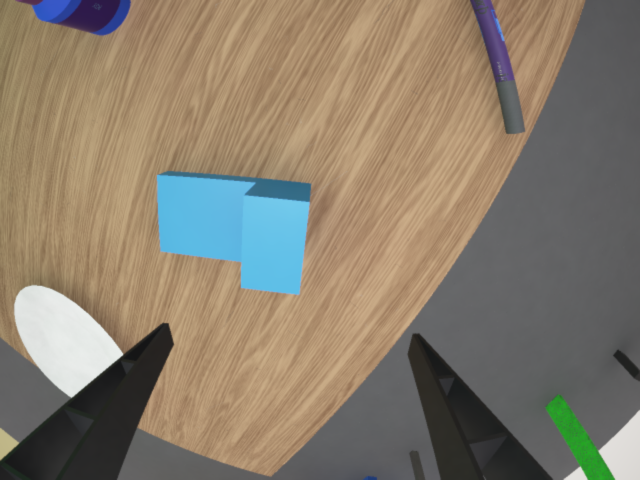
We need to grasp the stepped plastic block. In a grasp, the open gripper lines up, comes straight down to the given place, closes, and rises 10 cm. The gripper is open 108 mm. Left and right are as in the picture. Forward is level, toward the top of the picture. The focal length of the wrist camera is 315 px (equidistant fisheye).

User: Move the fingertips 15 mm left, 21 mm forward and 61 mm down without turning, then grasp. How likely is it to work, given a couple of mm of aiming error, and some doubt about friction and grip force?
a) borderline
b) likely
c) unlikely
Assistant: c

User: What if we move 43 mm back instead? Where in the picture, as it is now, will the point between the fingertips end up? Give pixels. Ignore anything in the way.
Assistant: (292, 405)

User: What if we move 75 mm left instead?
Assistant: (134, 332)
